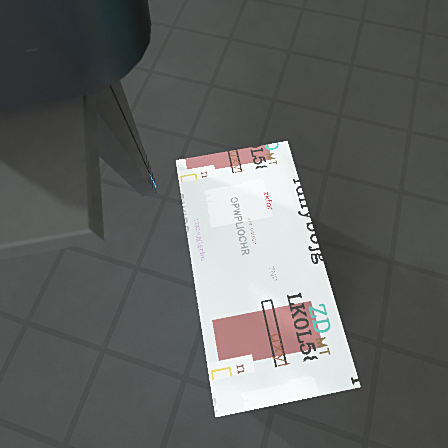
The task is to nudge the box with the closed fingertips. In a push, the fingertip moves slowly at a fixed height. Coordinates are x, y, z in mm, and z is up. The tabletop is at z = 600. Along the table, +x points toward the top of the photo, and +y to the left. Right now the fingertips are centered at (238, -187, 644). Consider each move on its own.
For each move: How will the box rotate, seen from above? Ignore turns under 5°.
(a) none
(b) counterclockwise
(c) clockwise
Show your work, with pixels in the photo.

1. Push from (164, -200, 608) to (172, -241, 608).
Center of mass: (252, 274)
Path: (176, 336) to (250, 322)
Looking along the push, its line passes 22 mm right of the center of mass.
Pushing on the right turns it counterclockwise.
Answer: b

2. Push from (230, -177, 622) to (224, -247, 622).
Center of mass: (252, 274)
Path: (140, 218) to (259, 227)
Looking along the push, its line passes 31 mm left of the center of mass.
Pushing on the left turns it clockwise.
Answer: c
